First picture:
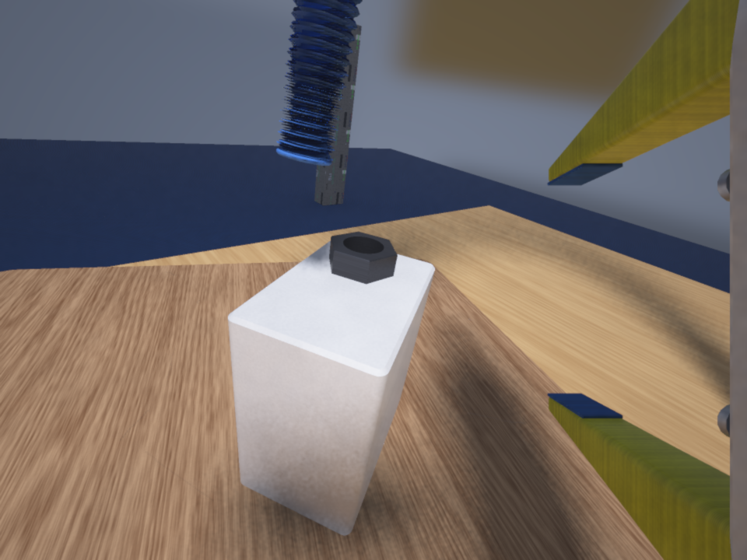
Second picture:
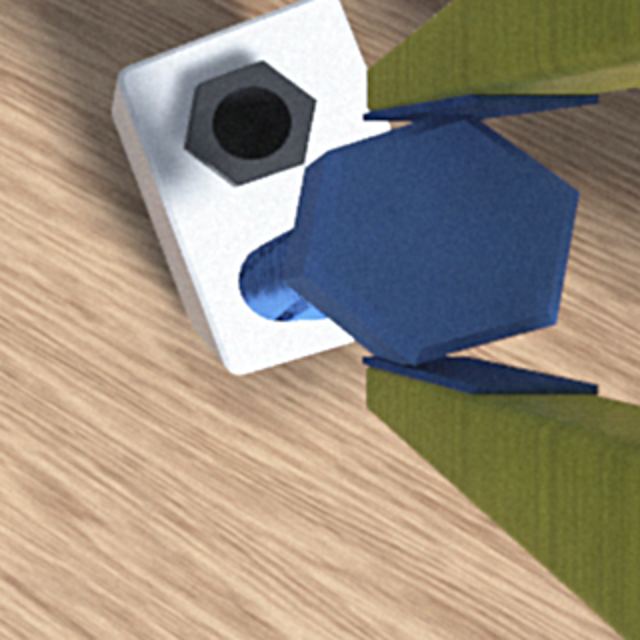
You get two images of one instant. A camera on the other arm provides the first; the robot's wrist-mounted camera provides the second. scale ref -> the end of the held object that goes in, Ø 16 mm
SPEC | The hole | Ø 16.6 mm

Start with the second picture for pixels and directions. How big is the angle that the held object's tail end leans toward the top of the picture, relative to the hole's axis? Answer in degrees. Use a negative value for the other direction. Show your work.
Leading end at [279, 282]
50 mm back along its center line: [344, 262]
If it were straight, that would be at [338, 304]
The difference has a component of 41.7 px toward the top of the picture
At about 6.84 px/mm, that's 41.7 / 6.84 = 6.1 mm
Its tail end leans asin(6.1 / 50) = 7° that way, so its leading end points toward the bottom of the picture
=> 7
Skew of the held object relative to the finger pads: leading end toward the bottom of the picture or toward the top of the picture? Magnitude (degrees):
7° down
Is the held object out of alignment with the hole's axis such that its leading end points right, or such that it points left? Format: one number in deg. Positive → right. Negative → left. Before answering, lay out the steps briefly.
Leading end at [279, 282]
50 mm back along its center line: [344, 262]
If it were straight, that would be at [338, 304]
The difference has a component of 6.6 px right
At about 7.52 px/mm, that's 6.6 / 7.52 = 0.9 mm
Its tail end leans asin(0.9 / 50) = 1° that way, so its leading end points left
=> -1
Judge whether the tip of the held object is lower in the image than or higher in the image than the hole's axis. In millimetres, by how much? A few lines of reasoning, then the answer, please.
Leading end at [279, 282], hole at [251, 123]
Gap along the axis ≈ 34.4 mm
Pushed straight in, it lands at [253, 272]
Its miss has a component of 148.9 px toward the bottom of the picture
Scale that way ≈ 4.48 px/mm
Offset = 148.9 / 4.48 = 33.2 mm
=> 33.2 mm lower
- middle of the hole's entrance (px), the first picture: [363, 244]
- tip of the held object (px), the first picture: [304, 158]
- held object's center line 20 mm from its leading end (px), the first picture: [316, 78]
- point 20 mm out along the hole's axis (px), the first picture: [370, 195]
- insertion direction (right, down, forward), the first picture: [-0.14, 0.86, 0.49]
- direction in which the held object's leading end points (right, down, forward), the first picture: [-0.23, 0.88, 0.40]
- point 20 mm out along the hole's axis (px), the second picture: [265, 115]
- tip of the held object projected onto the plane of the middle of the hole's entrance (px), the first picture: [299, 267]
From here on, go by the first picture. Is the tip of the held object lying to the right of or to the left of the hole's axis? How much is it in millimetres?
22.2 mm left
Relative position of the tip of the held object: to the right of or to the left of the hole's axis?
left
